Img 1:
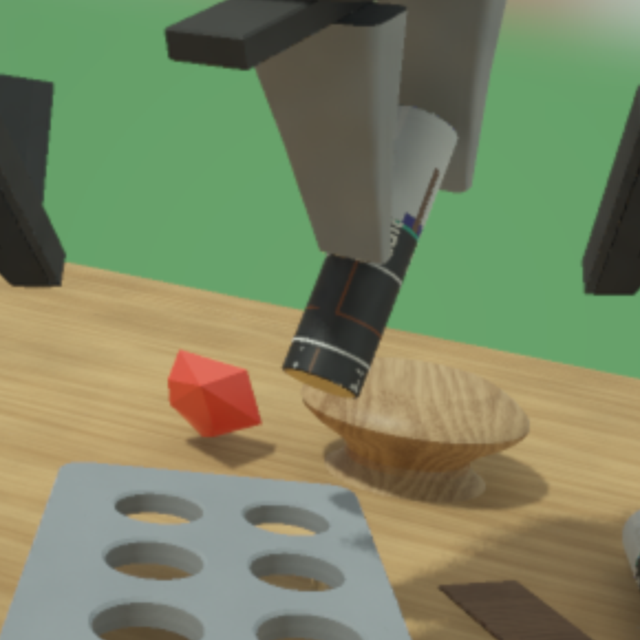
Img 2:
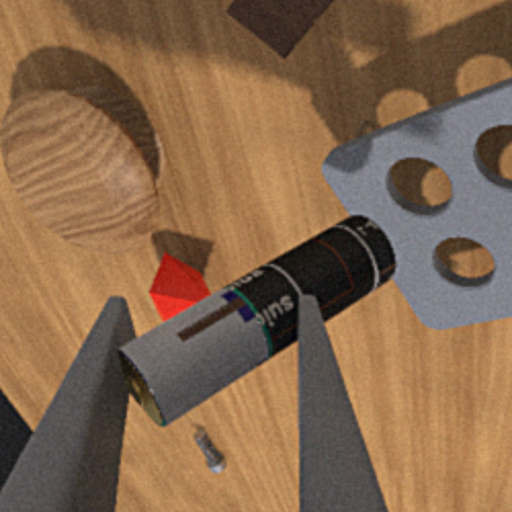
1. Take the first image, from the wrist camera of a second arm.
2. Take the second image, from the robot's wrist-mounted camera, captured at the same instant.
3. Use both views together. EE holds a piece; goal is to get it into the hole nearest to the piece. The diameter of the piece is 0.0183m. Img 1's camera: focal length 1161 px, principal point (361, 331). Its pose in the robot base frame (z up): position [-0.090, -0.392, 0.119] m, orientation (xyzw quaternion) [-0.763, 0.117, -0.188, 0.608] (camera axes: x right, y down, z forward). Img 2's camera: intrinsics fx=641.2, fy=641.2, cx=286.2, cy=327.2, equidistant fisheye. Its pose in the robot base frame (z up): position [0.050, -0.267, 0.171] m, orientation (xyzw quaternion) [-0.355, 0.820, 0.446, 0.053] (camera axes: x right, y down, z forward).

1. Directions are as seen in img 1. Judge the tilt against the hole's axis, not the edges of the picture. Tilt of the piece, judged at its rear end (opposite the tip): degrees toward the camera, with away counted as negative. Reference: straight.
-22.8°
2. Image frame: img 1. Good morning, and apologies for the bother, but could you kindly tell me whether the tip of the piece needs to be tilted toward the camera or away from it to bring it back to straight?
Away
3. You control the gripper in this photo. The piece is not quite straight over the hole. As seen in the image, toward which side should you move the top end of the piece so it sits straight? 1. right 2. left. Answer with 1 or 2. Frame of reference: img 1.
2
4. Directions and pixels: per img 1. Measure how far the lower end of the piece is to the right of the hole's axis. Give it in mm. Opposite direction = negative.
2.9
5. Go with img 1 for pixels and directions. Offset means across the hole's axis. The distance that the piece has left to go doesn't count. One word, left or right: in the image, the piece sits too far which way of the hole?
right
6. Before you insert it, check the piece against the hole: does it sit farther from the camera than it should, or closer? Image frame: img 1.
Farther
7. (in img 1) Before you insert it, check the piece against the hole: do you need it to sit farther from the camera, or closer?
Closer
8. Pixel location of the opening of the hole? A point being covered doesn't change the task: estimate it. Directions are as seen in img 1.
(287, 517)
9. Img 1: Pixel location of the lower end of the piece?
(319, 384)
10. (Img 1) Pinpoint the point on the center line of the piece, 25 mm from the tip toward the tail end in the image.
(359, 281)
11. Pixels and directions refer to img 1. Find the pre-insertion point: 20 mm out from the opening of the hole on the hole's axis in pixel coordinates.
(299, 431)
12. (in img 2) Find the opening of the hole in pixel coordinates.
(417, 188)
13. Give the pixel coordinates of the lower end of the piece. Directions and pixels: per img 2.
(369, 248)
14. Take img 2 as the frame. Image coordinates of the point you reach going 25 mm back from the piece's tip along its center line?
(290, 296)
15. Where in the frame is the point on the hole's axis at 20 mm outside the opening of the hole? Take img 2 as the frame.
(397, 230)
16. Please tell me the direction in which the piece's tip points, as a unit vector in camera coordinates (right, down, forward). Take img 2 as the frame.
[0.76, -0.49, 0.42]
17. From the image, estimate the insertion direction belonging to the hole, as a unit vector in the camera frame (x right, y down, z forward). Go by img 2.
[0.40, -0.69, 0.60]
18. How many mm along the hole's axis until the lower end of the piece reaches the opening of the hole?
30.3 mm
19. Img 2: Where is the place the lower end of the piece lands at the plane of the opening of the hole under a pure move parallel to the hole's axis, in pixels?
(403, 181)
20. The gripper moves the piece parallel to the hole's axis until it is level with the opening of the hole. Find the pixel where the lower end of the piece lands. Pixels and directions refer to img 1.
(301, 514)
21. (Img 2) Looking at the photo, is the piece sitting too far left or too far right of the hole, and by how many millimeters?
Too far left, 4.3 mm
